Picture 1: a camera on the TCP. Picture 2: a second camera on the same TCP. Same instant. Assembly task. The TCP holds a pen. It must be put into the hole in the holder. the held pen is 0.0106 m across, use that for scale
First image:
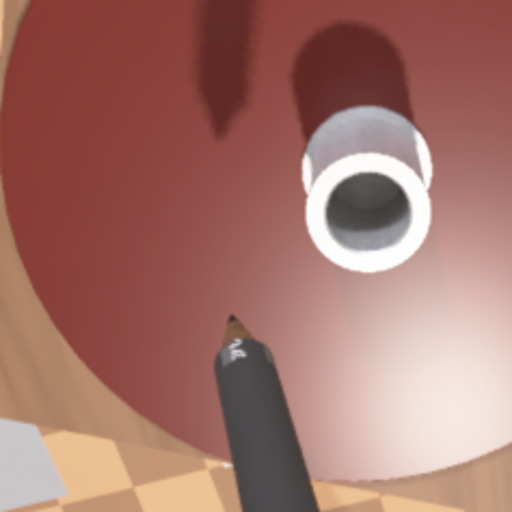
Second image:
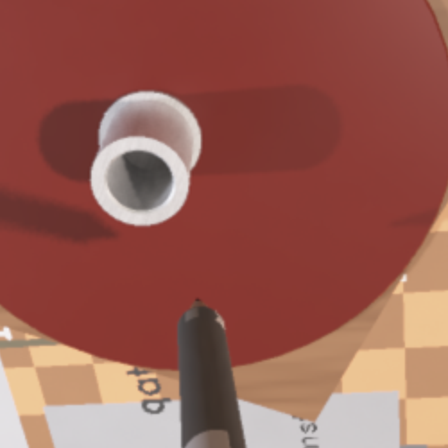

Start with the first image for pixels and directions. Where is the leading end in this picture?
(232, 317)

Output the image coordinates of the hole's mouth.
(368, 214)

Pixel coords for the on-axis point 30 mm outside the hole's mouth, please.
(370, 279)

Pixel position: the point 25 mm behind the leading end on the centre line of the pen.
(249, 388)

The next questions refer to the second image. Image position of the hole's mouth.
(139, 182)

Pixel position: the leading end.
(197, 300)

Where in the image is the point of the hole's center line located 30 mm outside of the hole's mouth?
(124, 245)

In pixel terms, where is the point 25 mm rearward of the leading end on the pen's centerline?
(202, 342)

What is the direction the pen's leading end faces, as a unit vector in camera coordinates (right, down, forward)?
[-0.08, -0.28, 0.96]

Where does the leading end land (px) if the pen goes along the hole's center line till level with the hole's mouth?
(199, 281)

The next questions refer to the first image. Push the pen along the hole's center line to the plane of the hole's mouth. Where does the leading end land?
(237, 297)

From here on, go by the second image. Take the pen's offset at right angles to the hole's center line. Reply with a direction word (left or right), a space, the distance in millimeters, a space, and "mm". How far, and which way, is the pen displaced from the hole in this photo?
right 18.1 mm

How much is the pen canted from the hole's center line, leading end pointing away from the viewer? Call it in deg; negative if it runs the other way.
14

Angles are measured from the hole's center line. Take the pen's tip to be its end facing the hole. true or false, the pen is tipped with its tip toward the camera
false

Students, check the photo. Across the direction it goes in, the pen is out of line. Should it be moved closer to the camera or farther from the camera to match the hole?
Closer

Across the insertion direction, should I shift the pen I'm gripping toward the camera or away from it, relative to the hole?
I should shift it toward the camera.

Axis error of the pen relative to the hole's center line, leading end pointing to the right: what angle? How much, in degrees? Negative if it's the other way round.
-3

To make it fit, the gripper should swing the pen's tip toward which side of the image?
Right
